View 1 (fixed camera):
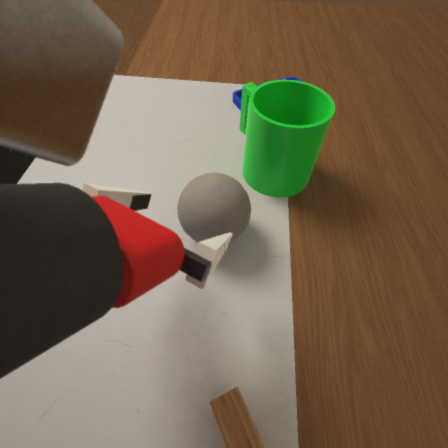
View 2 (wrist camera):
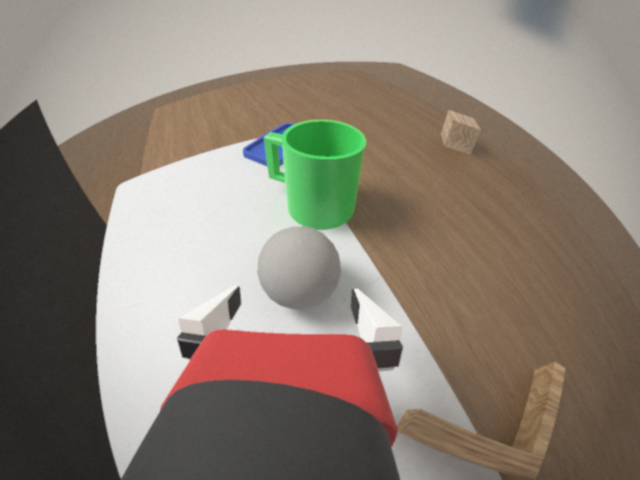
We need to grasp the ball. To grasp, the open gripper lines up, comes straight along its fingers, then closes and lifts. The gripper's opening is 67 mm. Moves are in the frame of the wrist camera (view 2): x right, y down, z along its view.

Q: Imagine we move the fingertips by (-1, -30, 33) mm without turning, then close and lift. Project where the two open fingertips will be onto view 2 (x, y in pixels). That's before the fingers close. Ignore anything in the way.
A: (252, 244) and (344, 246)

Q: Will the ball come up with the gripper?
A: No
